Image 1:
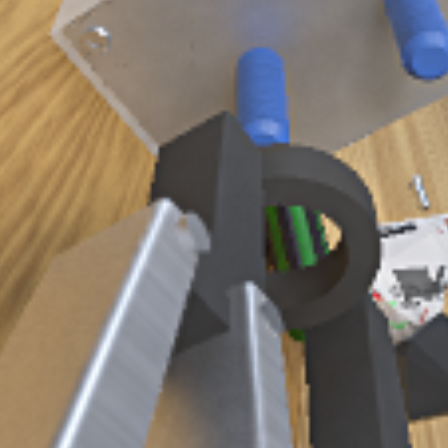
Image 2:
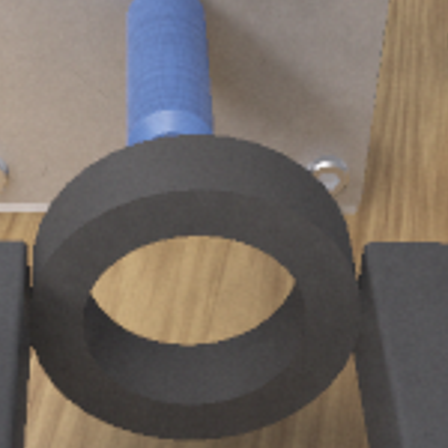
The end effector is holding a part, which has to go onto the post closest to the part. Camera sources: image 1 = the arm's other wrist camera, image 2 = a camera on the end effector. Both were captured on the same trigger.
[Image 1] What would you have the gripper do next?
It's lined up and straight, so push it straight on.
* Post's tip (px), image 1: [263, 148]
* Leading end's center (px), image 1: [278, 223]
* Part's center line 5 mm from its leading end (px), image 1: [279, 242]
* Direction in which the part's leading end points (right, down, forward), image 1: [0.00, -0.68, 0.74]
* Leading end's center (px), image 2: [191, 265]
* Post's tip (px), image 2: [171, 156]
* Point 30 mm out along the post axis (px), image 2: [178, 329]
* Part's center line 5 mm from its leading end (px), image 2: [193, 296]
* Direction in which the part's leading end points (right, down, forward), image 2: [0.00, -0.68, 0.73]
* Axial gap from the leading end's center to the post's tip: 22 mm
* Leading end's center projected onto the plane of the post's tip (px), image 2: [185, 144]
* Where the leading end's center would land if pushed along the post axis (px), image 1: [274, 149]
